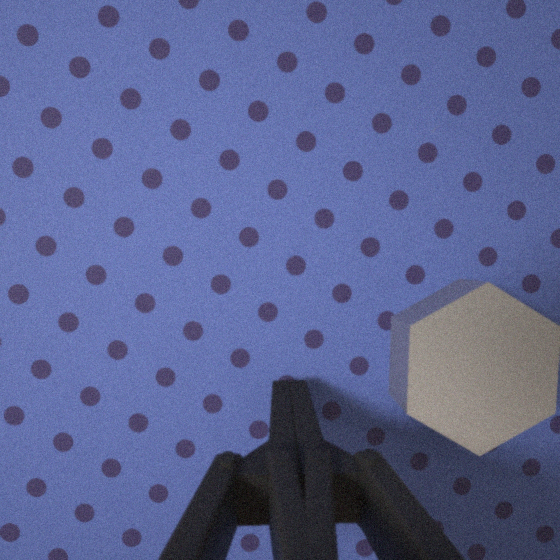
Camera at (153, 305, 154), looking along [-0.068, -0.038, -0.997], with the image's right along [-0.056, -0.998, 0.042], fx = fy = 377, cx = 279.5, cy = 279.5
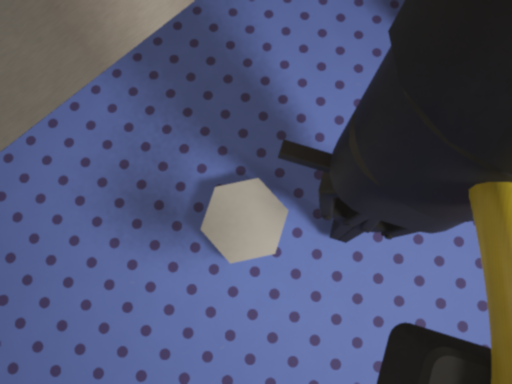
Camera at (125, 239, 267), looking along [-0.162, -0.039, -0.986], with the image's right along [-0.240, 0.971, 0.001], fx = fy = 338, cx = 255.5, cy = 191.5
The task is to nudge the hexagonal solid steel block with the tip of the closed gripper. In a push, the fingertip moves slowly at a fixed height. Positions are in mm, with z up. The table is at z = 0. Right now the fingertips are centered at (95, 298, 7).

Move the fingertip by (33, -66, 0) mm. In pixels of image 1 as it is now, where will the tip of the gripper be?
(447, 309)

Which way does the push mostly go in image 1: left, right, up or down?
right

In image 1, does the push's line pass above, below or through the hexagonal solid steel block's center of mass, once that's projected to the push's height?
Above it

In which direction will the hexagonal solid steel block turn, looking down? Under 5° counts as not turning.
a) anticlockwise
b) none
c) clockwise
c

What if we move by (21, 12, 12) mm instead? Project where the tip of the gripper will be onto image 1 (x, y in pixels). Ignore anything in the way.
(256, 359)

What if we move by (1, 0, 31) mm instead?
(294, 432)

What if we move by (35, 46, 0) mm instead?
(167, 320)

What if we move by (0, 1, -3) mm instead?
(286, 397)
